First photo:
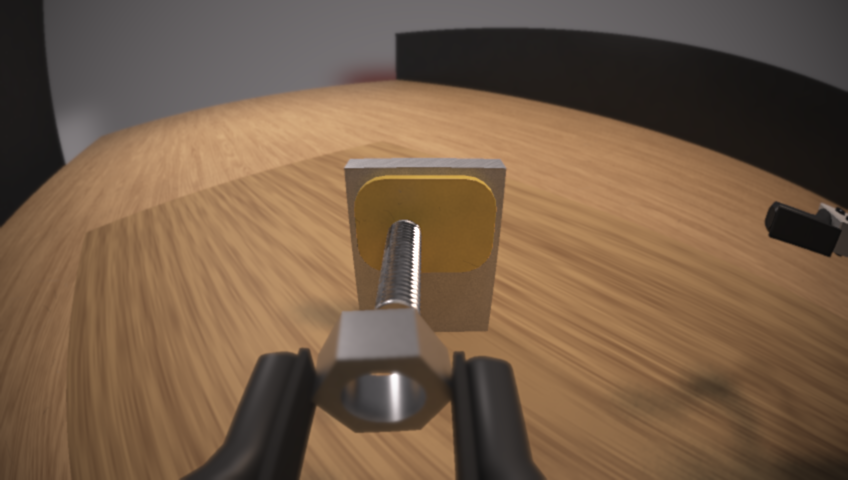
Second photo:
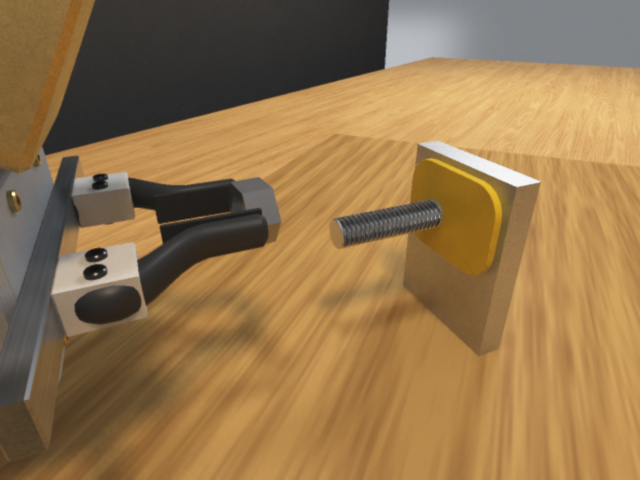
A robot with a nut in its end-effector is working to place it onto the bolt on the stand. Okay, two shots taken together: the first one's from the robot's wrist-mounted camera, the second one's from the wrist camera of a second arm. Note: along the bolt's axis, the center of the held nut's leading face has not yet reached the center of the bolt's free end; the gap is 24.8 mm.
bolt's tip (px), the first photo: [396, 320]
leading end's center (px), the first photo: [382, 351]
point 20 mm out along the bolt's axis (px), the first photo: [391, 383]
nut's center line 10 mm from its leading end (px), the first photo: [383, 398]
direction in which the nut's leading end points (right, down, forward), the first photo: [-0.09, -0.49, 0.87]
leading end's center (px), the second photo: [268, 208]
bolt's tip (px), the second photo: [335, 234]
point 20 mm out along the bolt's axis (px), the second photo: [284, 244]
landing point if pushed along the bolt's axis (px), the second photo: [335, 197]
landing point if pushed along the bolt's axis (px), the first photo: [392, 270]
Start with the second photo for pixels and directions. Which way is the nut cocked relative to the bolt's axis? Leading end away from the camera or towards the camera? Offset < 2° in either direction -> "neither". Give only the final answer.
away
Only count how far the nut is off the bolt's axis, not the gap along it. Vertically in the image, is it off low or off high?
High
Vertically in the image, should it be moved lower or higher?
Lower
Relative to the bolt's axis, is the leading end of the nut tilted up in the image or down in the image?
up
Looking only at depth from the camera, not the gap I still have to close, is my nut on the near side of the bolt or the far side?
It's on the near side.
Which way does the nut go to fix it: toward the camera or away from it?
Away from the camera, 7 mm.
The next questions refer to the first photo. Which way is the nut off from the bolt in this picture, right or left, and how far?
Left, 2 mm
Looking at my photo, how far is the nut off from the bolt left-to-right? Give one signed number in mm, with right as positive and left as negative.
-2 mm
